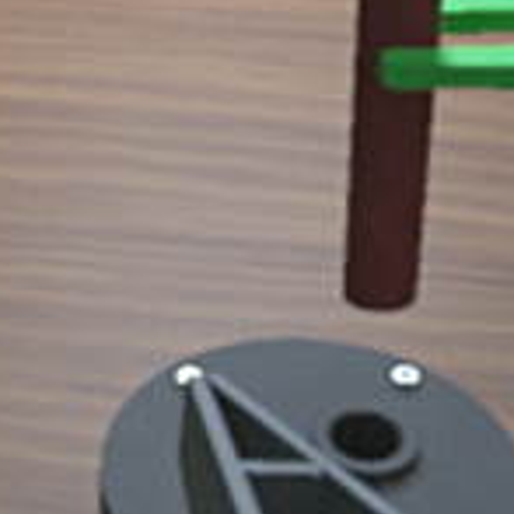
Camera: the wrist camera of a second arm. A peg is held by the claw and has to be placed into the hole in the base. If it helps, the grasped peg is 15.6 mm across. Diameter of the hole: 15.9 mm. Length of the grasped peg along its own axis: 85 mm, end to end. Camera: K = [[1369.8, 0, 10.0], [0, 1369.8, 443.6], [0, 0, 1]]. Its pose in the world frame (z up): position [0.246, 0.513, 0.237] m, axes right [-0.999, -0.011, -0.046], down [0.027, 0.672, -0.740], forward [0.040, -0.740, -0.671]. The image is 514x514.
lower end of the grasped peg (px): (379, 293)

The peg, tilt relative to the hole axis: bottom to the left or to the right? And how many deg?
5° right

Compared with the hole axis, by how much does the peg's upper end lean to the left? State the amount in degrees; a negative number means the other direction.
5
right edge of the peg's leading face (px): (417, 296)

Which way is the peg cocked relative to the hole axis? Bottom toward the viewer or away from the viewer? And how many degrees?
4° toward

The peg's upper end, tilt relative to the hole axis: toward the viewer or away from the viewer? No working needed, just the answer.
away
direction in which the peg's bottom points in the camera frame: [0.10, 0.80, 0.60]

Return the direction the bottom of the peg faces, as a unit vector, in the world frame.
[-0.06, 0.09, -0.99]

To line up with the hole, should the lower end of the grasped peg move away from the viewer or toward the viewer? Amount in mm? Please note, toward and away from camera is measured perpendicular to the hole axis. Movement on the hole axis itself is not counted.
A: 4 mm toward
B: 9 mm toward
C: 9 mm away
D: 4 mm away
A
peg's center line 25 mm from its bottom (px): (387, 187)
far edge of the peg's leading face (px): (383, 275)
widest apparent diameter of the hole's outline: 71 px
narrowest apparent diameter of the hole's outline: 45 px

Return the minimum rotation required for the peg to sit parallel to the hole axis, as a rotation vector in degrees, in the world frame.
[-5, -3, 0]
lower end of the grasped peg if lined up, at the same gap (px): (387, 307)
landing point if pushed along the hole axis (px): (358, 422)

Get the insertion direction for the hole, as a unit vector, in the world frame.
[0.00, 0.00, -1.00]
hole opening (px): (365, 435)
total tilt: 6°
